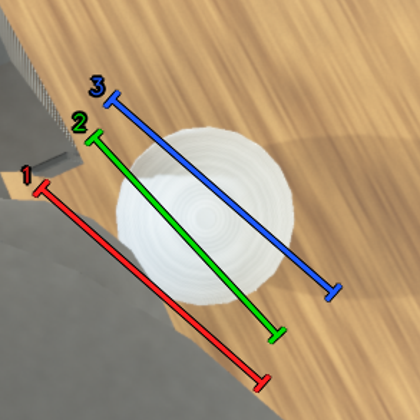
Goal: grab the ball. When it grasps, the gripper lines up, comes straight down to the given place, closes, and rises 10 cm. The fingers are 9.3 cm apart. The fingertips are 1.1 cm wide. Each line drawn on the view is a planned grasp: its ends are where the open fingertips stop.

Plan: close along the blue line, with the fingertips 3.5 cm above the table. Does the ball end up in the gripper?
Yes
